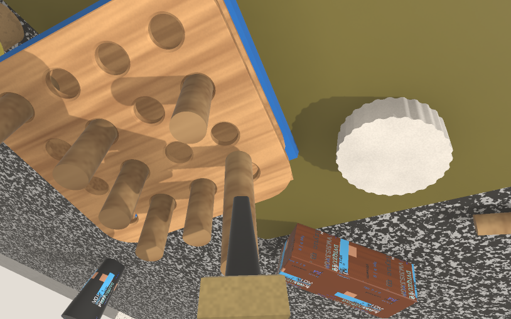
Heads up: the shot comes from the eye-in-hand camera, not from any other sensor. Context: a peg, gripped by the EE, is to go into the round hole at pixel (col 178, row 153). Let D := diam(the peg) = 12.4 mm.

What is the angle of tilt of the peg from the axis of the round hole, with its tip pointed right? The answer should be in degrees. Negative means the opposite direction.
0
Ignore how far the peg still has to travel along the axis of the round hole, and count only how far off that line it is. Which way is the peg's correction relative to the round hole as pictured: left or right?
Left
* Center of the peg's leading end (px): [238, 161]
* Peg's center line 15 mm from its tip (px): [238, 182]
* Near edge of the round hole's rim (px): [178, 142]
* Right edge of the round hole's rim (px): [191, 155]
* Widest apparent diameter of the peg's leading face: 26 px
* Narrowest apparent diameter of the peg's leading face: 21 px
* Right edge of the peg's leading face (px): [251, 163]
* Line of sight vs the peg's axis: 36°
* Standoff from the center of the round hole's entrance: 5 mm
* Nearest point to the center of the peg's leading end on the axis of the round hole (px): [176, 160]
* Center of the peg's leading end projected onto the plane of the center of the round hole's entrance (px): [238, 154]
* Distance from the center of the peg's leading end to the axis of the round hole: 29 mm
